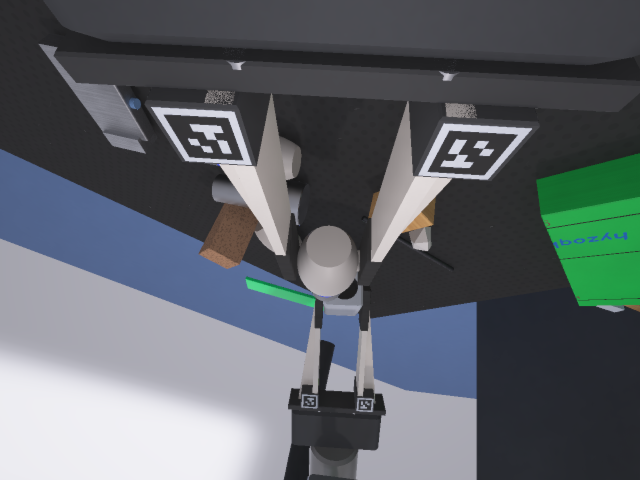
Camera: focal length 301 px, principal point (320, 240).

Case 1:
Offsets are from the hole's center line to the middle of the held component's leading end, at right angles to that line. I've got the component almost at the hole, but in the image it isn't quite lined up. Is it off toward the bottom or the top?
bottom
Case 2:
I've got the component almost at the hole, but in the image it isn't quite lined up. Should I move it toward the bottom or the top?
top
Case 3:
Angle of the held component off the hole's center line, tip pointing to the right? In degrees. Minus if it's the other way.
-1.3
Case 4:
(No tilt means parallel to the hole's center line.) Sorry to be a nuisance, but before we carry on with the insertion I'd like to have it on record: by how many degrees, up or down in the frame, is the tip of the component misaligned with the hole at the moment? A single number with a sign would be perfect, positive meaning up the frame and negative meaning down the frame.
-2.3°
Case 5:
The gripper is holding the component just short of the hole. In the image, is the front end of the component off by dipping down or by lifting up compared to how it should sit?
down
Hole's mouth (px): (344, 286)
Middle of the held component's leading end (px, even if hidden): (326, 285)
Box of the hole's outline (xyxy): [331, 273, 357, 299]
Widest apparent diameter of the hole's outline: 27 px
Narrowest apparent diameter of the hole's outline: 26 px
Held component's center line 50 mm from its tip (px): (327, 262)
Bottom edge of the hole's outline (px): (344, 299)
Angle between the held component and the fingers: 0.0°
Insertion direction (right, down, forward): [0.02, 0.36, 0.93]
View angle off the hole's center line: 13.0°
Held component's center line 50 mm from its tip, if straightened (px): (325, 265)
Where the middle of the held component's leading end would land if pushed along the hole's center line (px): (326, 298)
